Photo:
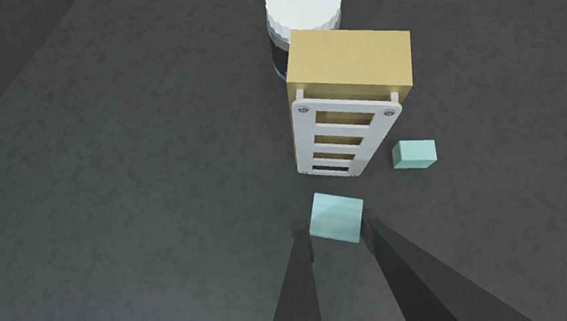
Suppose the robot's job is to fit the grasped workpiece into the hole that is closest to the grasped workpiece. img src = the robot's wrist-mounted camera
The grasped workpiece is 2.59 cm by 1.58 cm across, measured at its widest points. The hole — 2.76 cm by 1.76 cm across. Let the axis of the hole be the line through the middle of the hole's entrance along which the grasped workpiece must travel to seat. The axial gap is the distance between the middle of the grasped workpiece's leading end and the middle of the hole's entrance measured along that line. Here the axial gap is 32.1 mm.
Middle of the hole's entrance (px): (337, 141)
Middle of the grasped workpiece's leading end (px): (337, 197)
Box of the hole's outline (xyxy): [313, 134, 364, 148]
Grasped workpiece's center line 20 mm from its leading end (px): (333, 233)
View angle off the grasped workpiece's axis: 82°
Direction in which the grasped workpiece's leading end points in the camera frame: [0.16, -0.96, 0.23]
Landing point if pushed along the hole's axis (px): (338, 144)
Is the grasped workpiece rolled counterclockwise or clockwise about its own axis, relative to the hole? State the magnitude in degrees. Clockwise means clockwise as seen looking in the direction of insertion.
0°
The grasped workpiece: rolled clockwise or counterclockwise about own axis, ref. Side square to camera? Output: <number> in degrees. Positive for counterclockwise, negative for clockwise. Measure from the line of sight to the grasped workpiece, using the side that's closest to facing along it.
-4
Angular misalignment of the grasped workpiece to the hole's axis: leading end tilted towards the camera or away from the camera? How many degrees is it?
Towards, 3°
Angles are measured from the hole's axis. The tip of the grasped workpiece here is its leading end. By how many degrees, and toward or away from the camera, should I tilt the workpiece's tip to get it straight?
3 degrees, away from the camera.
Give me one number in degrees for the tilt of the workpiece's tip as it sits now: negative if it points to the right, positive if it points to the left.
-5°
